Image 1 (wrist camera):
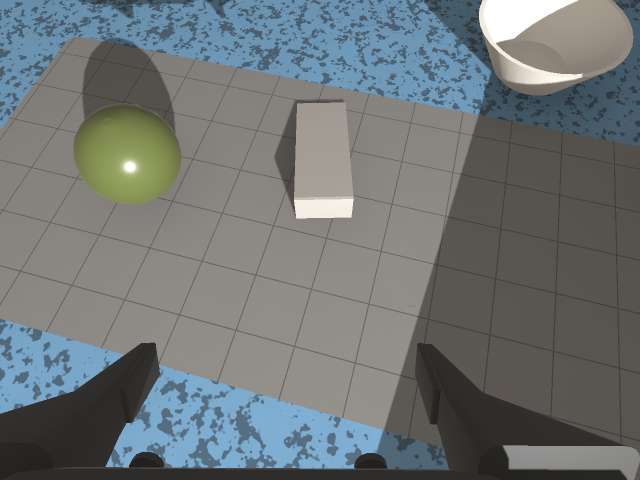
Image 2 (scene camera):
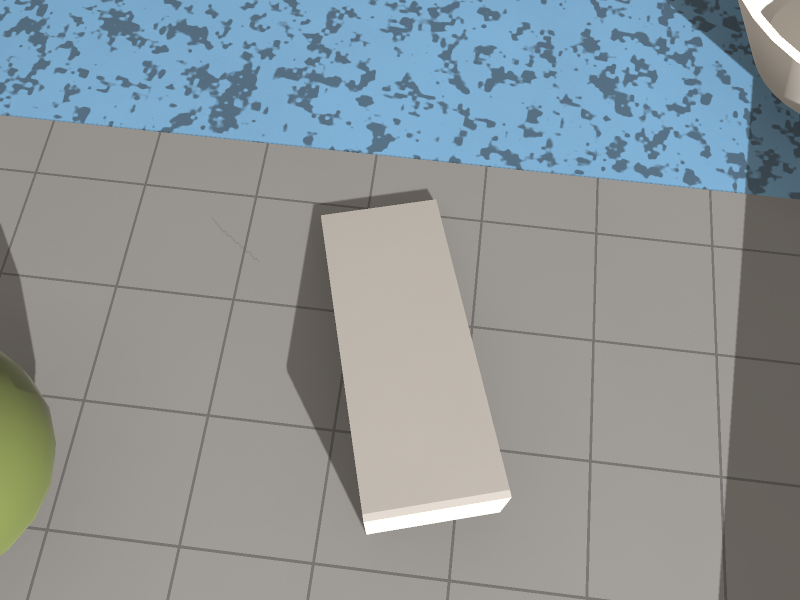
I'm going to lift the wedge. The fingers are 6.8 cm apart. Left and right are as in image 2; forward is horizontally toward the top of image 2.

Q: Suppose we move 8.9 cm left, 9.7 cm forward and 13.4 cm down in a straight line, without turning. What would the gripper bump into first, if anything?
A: Nothing
